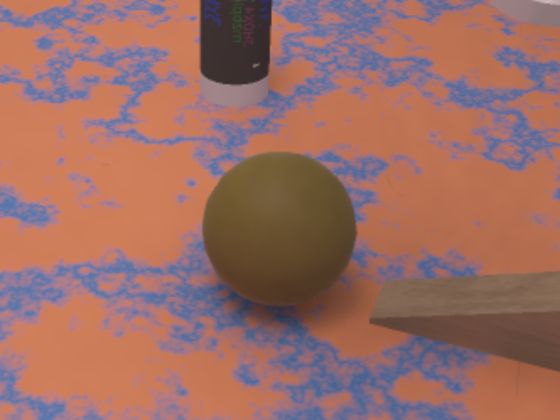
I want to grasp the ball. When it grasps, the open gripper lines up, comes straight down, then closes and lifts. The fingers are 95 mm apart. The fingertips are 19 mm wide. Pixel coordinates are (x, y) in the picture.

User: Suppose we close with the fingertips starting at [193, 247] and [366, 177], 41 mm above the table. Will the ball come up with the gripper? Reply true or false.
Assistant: true
